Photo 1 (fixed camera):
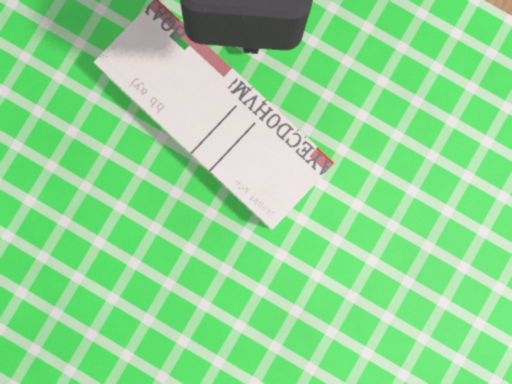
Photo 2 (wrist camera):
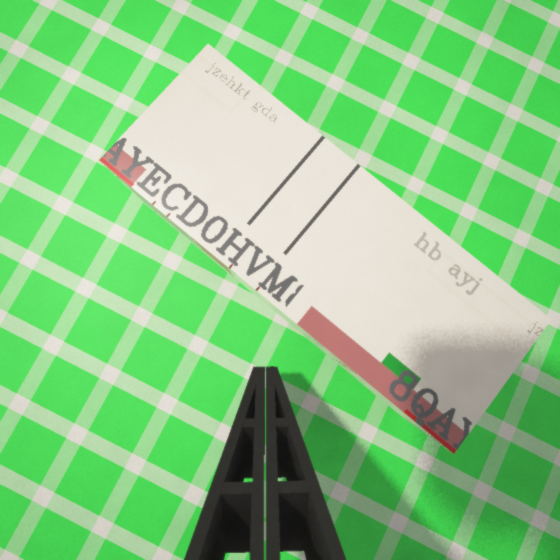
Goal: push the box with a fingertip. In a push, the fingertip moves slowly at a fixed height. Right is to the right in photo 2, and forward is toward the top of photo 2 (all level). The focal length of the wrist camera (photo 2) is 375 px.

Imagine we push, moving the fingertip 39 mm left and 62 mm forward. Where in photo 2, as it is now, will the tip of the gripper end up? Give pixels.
(131, 168)

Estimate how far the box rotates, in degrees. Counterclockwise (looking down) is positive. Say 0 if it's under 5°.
-8

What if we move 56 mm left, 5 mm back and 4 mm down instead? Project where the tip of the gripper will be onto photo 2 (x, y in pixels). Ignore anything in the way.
(64, 404)
